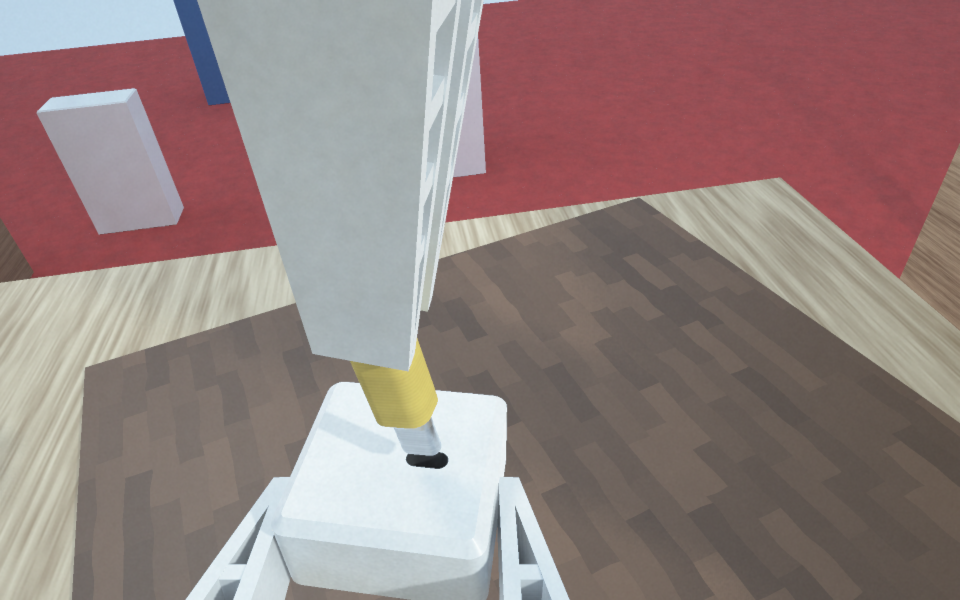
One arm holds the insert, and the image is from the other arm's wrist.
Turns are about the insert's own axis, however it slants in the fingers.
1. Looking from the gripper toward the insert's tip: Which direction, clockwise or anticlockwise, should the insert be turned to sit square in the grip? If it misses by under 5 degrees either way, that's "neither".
anticlockwise

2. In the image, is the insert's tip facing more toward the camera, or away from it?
away

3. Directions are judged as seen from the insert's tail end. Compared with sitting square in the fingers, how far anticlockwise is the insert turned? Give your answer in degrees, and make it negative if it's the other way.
-8

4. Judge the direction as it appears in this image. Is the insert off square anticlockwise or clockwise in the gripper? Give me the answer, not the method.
clockwise
